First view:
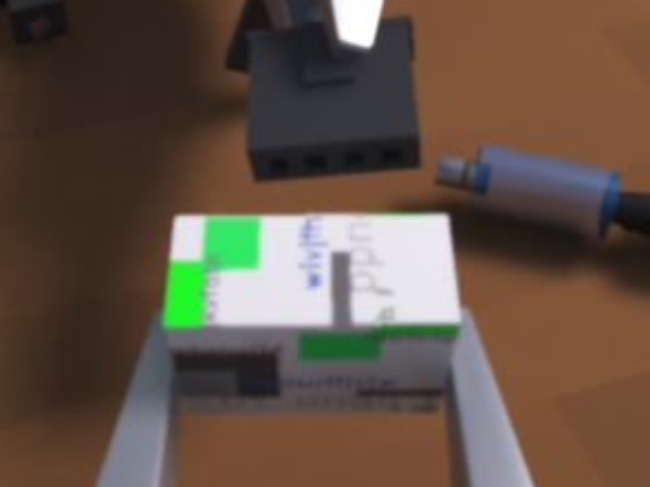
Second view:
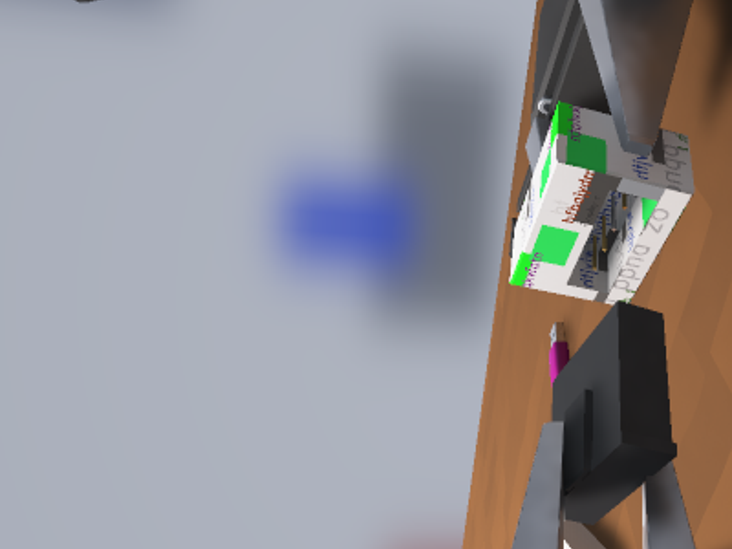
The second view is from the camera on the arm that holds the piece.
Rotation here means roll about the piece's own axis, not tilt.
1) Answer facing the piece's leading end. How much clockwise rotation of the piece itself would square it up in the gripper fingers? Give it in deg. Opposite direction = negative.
26

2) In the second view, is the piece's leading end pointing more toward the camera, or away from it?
away
